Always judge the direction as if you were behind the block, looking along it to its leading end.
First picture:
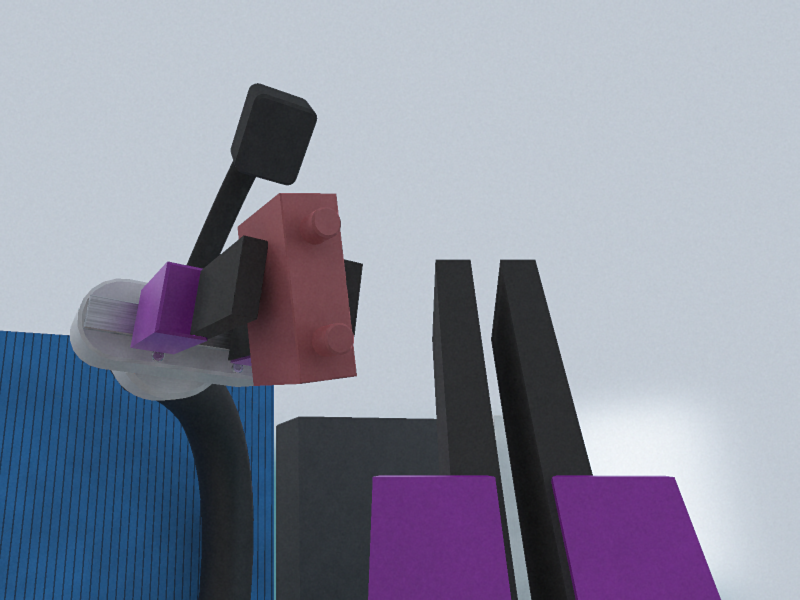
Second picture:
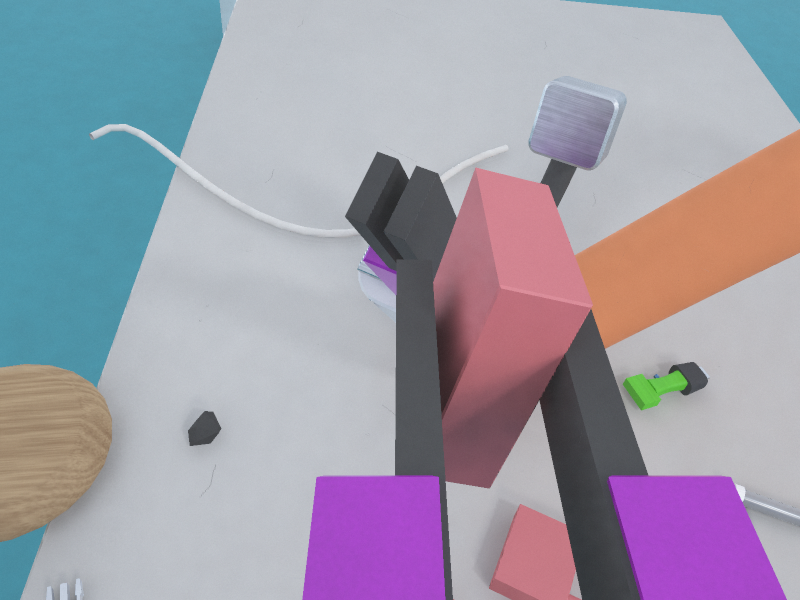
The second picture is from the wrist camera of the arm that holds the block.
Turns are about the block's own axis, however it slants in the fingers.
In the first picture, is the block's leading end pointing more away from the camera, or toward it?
Toward

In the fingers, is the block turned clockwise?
Yes
